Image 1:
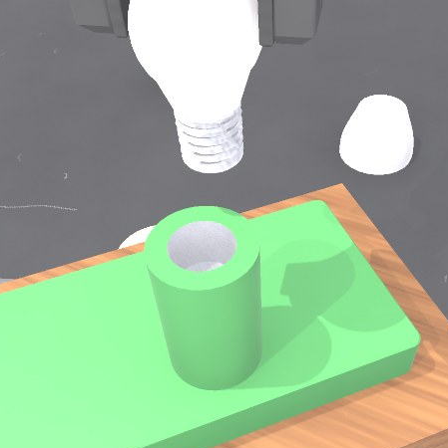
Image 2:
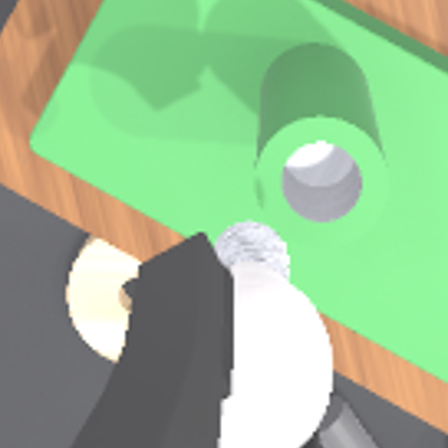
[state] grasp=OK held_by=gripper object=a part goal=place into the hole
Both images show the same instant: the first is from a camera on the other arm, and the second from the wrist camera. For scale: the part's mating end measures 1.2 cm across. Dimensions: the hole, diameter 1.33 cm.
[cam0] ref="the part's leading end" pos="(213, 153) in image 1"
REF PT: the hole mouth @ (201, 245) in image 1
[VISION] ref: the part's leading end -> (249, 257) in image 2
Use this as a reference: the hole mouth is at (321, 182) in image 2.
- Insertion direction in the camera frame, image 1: [0.03, 0.64, 0.77]
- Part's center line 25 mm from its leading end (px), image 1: (197, 27)
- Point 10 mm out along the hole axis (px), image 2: (323, 213)
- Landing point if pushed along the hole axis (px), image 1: (217, 199)
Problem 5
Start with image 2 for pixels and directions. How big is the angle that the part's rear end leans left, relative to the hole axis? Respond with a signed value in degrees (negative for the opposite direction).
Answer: -3
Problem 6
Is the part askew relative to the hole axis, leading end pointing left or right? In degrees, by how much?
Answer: Left, 3°
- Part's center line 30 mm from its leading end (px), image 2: (251, 389)
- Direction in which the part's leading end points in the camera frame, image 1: [0.05, 0.60, 0.80]
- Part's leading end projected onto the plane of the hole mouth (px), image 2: (251, 219)
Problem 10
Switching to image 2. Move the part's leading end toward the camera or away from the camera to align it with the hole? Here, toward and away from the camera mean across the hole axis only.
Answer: Toward
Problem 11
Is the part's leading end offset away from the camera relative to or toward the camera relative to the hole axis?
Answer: Away
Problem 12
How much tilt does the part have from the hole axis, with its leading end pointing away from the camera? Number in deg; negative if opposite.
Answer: 1
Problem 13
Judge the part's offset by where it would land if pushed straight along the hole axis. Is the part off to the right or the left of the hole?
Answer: It's off to the left.
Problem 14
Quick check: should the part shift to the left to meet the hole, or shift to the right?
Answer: It should shift to the right.
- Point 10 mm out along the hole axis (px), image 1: (196, 206)
